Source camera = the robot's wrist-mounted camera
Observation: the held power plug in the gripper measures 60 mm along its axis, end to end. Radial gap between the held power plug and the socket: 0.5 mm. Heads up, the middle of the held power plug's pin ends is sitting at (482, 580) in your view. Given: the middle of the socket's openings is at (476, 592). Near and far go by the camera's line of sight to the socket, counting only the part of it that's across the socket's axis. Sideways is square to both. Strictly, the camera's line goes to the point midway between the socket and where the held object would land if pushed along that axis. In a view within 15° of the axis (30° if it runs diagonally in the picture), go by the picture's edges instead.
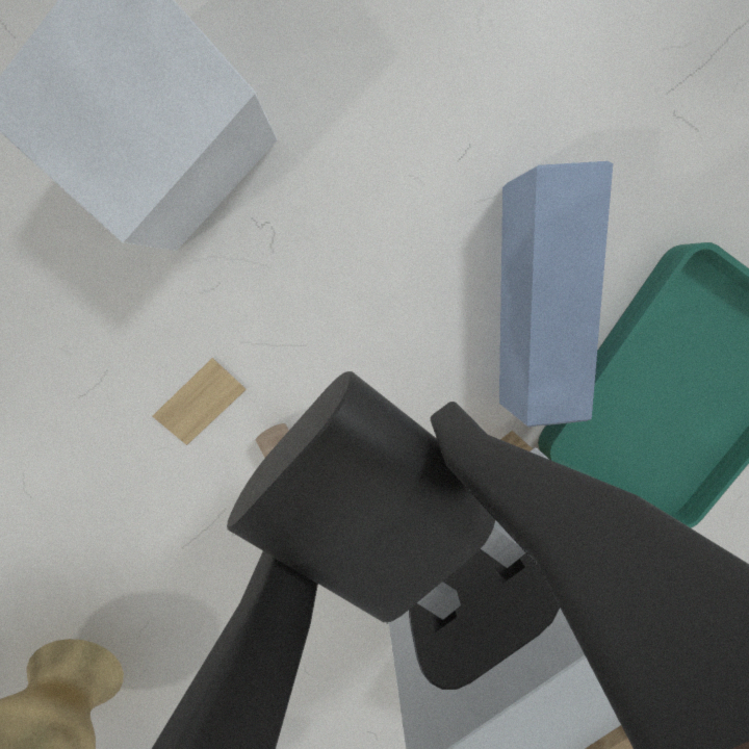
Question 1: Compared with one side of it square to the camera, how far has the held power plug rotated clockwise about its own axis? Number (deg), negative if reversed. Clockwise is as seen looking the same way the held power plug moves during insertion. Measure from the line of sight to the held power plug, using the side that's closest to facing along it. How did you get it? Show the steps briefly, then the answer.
Across its leading end, its midline runs from (442, 612) to (524, 546)
Square to the camera, that would run from (455, 637) to (506, 529)
So it's rolled about 31° clockwise
Final answer: 31

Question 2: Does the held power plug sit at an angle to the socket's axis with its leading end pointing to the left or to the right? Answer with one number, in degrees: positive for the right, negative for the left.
9

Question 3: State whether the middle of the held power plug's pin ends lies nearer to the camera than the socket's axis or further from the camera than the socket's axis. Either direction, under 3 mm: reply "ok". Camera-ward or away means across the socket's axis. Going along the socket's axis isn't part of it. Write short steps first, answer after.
Leading end at (482, 580), socket at (476, 592)
Gap along the axis ≈ 5.5 mm
Pushed straight in, it lands at (494, 593)
Its miss has a component of 14.9 px nearer to the camera
Scale that way ≈ 3.35 px/mm
Offset = 14.9 / 3.35 = 4.4 mm
Final answer: nearer

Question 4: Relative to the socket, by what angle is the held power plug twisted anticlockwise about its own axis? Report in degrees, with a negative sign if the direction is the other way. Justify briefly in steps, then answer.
Across its leading end, its midline runs from (442, 612) to (524, 546)
Matched to the socket, that would run from (443, 617) to (522, 542)
So it's rolled about 5° clockwise
Final answer: -5

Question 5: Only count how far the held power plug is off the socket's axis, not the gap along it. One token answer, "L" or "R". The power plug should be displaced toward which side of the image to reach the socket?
L

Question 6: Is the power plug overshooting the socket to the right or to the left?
right

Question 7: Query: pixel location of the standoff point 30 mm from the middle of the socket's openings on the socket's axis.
(405, 521)

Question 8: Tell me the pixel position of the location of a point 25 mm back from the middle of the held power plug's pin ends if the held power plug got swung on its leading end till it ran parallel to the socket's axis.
(421, 517)
